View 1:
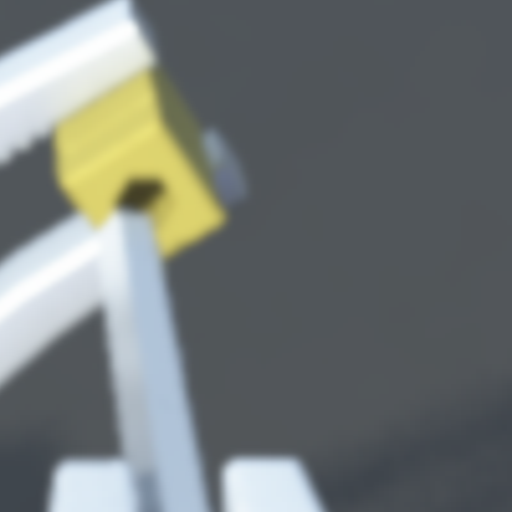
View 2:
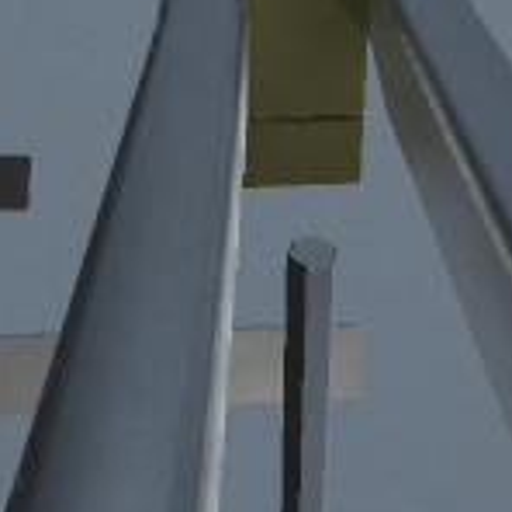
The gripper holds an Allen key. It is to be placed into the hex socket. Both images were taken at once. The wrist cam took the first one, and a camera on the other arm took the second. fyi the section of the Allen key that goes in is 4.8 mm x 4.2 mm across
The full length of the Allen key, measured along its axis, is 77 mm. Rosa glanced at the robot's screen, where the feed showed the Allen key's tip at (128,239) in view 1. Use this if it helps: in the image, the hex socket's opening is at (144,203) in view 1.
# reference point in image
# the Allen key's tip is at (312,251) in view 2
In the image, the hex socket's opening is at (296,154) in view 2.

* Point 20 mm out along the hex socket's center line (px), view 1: (162,297)
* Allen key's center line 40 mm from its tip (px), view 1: (167,477)
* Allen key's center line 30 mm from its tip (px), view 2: (304,482)
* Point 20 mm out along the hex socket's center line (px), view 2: (291,326)
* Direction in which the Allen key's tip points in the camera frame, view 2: [0.04, -0.86, -0.51]
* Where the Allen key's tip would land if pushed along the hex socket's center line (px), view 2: (315,162)
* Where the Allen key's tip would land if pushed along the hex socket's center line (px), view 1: (121,195)
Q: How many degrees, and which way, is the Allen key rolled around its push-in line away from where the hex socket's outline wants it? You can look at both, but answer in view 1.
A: 13° clockwise.
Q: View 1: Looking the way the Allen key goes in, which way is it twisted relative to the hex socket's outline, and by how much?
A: Clockwise, 13°
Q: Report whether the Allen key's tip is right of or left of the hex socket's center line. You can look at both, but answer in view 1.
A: Left
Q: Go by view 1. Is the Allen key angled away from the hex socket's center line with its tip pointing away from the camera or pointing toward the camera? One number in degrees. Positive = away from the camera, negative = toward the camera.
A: 0
